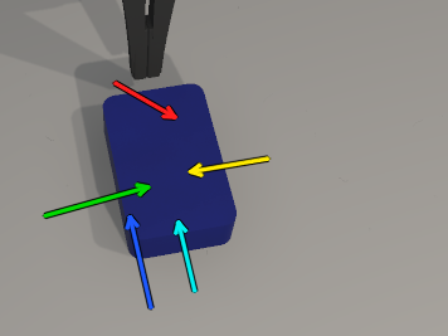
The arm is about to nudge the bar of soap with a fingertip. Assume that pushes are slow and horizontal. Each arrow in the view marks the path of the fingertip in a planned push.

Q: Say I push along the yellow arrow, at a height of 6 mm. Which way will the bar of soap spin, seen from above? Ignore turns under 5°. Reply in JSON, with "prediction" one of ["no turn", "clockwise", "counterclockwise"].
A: {"prediction": "no turn"}
